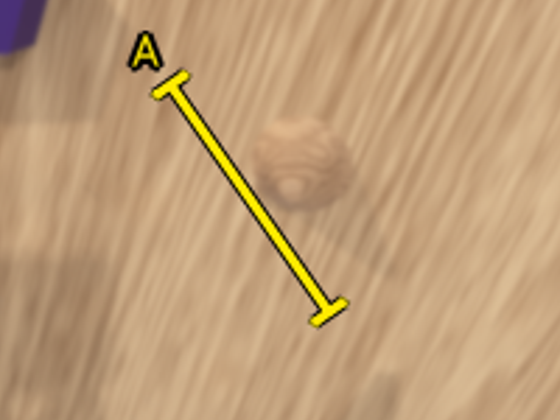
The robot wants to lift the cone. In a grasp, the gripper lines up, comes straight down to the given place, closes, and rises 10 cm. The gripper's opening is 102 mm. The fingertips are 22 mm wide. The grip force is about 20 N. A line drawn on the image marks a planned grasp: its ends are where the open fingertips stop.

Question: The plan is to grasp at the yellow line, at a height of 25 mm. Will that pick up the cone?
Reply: No.
